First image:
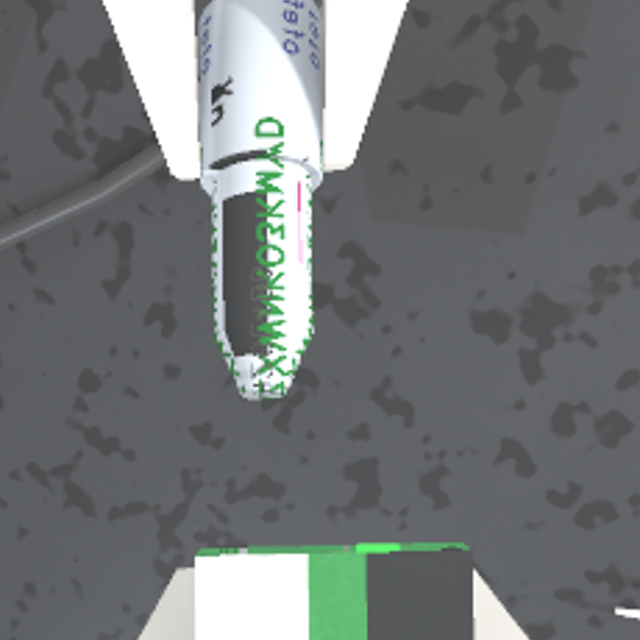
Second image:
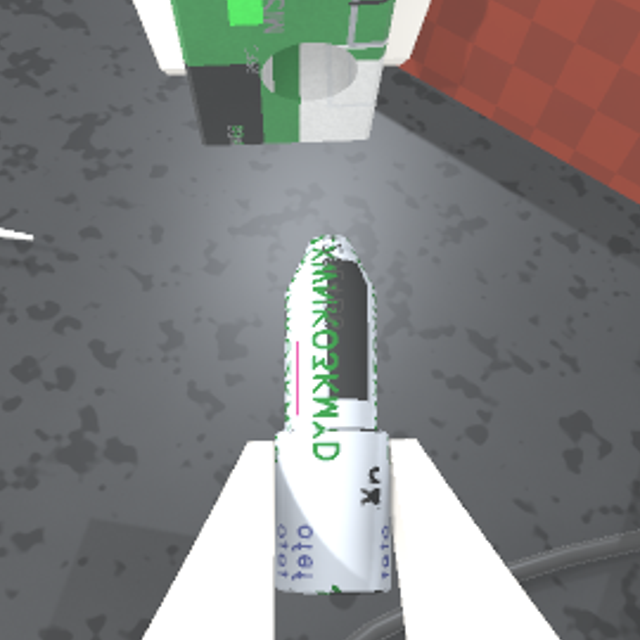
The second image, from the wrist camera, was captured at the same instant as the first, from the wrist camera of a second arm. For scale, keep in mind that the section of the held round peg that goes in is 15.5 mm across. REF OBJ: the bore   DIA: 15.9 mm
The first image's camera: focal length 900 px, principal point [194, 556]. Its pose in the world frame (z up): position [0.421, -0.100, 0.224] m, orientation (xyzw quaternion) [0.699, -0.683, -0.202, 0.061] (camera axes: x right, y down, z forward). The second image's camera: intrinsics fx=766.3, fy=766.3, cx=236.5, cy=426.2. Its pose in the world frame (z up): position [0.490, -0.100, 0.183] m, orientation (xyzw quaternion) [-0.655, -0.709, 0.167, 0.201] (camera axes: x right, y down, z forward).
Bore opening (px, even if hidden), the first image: [291, 549]
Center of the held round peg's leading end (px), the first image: [263, 395]
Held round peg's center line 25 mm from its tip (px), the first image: [262, 237]
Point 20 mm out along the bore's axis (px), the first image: [287, 408]
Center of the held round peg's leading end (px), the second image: [329, 242]
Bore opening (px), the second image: [309, 73]
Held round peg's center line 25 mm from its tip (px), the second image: [330, 382]
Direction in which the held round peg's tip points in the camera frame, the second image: [0.01, -0.99, 0.12]
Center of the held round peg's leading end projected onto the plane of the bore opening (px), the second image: [326, 113]
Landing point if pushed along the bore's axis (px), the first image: [267, 550]
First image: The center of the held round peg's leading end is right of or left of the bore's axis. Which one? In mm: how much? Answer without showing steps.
4 mm left
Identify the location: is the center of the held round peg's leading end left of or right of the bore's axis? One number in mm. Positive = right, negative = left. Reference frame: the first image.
-4
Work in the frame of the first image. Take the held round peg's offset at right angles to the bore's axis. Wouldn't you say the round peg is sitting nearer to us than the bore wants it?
No
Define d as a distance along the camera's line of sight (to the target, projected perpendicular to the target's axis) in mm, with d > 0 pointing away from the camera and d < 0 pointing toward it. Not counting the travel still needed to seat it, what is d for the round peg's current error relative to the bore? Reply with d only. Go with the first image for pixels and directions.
12
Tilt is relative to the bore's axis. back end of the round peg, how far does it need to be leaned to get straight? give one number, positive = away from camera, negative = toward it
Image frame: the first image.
-1.9°
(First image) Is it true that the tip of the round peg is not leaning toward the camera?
No
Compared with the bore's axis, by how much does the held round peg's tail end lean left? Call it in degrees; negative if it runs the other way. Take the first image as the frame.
-0.8
